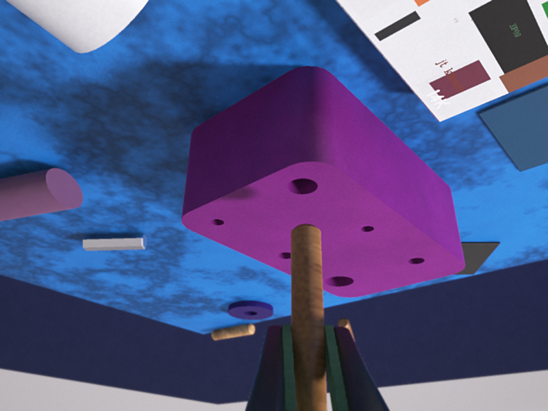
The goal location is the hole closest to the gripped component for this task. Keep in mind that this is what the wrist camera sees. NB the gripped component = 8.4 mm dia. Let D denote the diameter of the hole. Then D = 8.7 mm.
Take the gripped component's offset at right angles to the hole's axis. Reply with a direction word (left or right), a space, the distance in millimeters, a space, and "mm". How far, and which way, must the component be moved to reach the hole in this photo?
left 0.7 mm

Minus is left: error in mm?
0.7 mm

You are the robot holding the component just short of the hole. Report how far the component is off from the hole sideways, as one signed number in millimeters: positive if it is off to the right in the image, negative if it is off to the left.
+0.7 mm

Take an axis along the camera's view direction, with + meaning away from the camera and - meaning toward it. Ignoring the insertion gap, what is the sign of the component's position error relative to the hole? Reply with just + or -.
+

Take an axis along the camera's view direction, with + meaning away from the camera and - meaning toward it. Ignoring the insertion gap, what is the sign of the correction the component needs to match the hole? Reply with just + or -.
-
